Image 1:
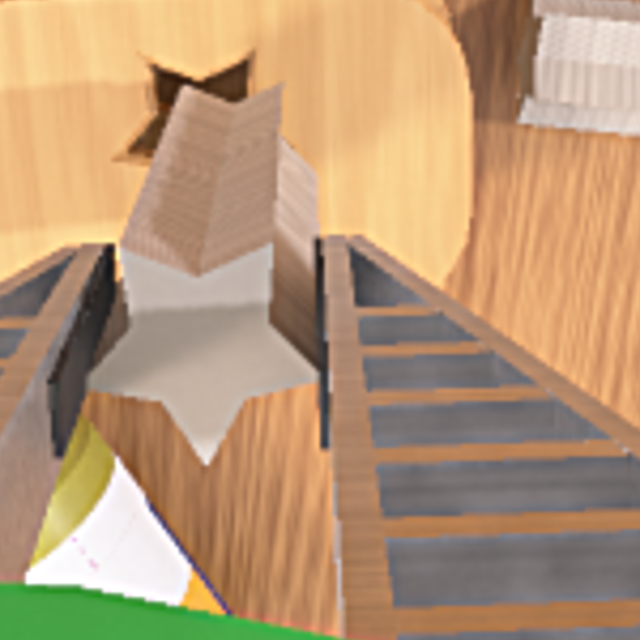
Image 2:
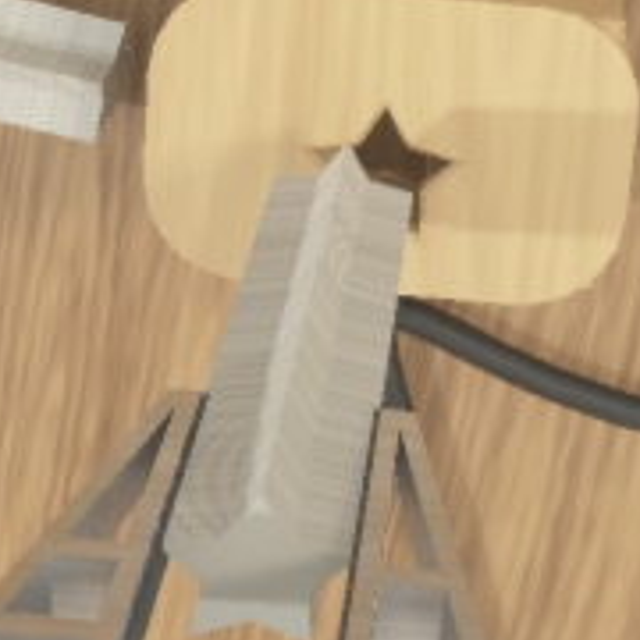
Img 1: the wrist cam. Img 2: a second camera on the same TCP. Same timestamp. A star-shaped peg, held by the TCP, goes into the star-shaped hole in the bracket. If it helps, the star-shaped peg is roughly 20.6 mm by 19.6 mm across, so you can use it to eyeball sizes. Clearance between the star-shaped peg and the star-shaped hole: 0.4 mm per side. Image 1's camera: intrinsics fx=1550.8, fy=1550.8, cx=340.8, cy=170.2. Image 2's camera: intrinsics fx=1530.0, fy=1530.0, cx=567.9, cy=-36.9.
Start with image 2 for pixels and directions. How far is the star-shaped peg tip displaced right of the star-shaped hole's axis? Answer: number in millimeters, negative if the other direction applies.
-4.7
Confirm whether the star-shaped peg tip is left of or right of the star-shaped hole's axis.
left
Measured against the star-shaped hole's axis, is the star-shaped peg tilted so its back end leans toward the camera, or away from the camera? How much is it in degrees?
away, 8.1°
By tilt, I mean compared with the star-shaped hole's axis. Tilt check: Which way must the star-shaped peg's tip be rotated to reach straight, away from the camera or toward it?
The tip must be rotated 8.1° away from the camera.
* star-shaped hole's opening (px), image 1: [202, 127]
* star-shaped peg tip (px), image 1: [236, 149]
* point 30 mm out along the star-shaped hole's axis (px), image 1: [189, 215]
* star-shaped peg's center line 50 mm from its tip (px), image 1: [215, 262]
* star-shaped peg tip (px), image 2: [341, 205]
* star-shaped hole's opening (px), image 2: [380, 179]
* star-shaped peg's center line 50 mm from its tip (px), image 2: [290, 427]
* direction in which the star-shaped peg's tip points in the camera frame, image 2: [-0.01, -0.38, 0.93]
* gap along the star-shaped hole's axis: 10.2 mm
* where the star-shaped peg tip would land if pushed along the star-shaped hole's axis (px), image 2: [349, 179]
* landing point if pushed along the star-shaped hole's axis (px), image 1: [238, 122]
